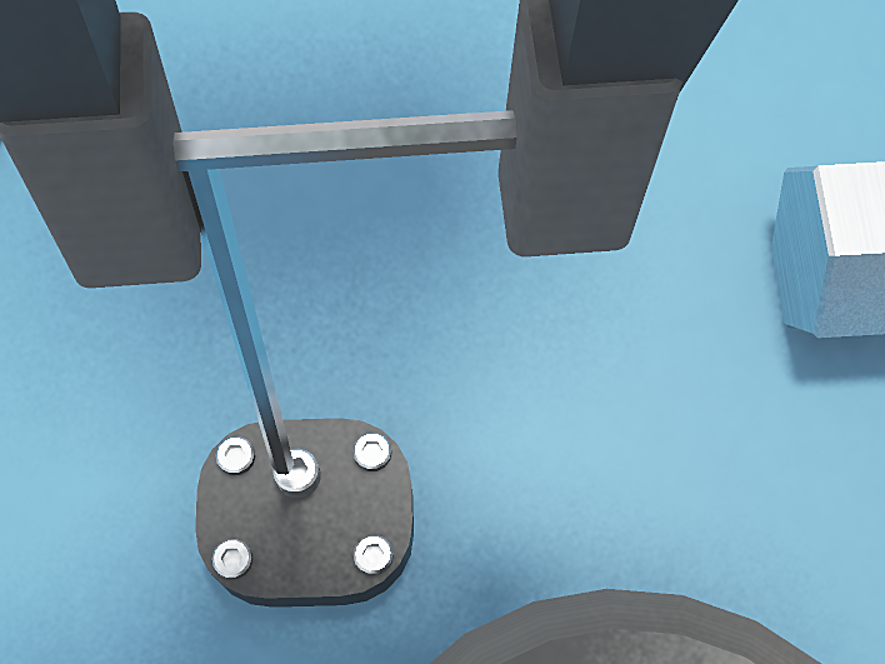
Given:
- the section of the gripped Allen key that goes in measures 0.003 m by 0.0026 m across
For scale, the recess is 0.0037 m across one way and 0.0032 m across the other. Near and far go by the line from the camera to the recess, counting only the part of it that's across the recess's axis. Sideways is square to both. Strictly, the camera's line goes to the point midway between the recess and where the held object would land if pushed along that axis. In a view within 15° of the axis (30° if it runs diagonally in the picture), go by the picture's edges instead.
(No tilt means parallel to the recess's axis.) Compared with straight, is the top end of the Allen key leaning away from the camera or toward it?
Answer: Away
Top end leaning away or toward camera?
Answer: away
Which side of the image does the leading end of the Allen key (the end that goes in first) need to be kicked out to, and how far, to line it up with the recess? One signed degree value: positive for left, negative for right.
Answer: -3°
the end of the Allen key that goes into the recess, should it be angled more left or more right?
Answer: right
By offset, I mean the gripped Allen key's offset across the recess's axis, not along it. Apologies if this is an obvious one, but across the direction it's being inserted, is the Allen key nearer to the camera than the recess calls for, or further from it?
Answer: nearer
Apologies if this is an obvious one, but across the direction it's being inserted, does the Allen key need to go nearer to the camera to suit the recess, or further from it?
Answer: further
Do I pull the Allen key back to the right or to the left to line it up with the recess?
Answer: right
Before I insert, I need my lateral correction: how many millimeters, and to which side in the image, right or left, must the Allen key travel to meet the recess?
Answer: 1.3 mm, right
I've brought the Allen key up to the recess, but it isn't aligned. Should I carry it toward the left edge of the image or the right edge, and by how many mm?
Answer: The right edge, 1.3 mm
